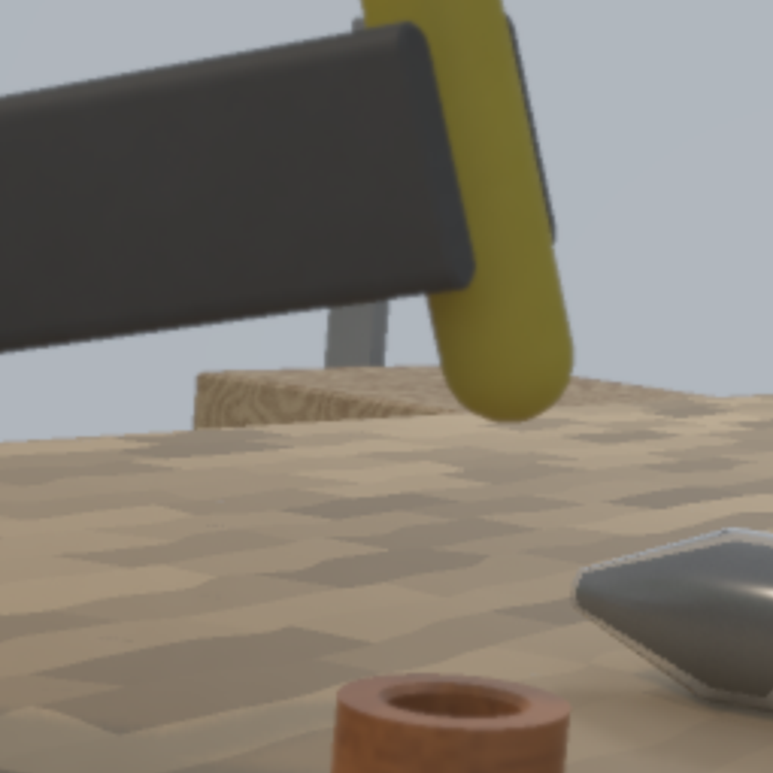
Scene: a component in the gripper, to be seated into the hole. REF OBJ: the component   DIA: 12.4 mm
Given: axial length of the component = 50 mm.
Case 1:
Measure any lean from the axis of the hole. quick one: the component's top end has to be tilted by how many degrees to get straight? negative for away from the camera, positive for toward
-4°
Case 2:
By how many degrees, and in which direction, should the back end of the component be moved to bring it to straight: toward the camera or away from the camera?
4°, away from the camera
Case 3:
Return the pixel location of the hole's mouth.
[455, 699]
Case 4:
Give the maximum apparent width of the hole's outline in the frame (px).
136 px
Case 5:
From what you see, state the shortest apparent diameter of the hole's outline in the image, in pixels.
31 px
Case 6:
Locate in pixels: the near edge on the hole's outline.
[453, 715]
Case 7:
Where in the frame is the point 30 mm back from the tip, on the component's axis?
[453, 100]
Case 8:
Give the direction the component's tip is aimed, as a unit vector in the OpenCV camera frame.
[0.17, 0.96, 0.21]
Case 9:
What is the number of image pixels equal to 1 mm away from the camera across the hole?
2.4
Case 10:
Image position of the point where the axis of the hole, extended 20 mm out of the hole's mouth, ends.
[473, 492]
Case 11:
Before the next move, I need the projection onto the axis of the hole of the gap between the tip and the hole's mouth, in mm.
27.5 mm
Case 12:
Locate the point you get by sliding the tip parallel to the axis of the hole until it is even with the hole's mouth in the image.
[494, 707]
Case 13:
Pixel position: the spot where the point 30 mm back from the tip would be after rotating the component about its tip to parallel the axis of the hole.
[550, 97]
